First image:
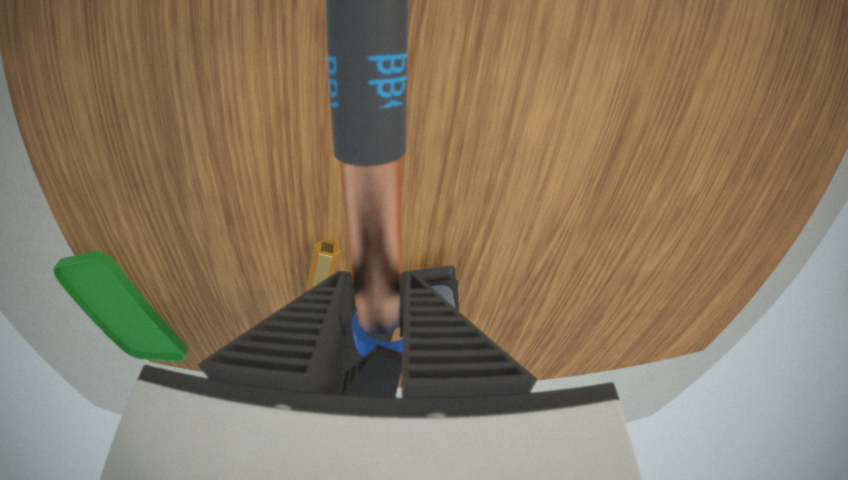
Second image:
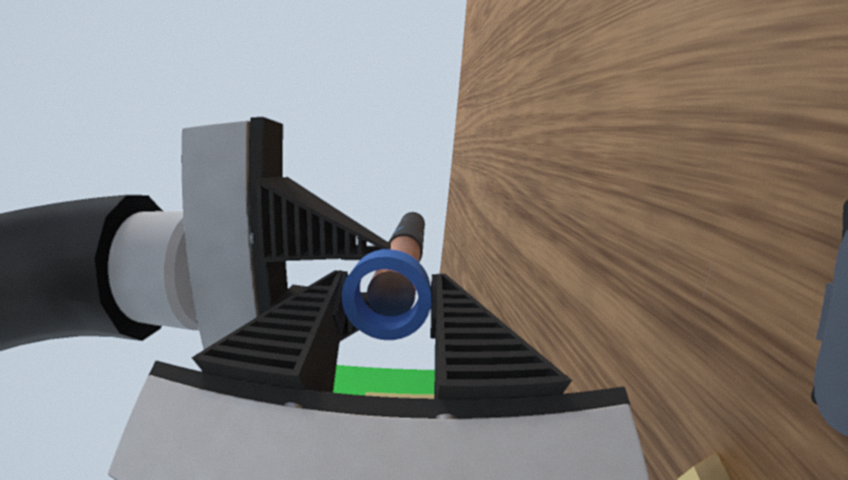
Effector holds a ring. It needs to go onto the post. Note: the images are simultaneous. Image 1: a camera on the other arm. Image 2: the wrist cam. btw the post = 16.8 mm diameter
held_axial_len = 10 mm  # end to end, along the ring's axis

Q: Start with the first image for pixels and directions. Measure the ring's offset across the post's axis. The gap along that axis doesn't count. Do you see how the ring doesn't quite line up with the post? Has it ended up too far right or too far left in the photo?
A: It's ended up too far right.

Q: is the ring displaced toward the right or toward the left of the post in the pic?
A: toward the right

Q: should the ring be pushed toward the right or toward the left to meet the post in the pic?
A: toward the left
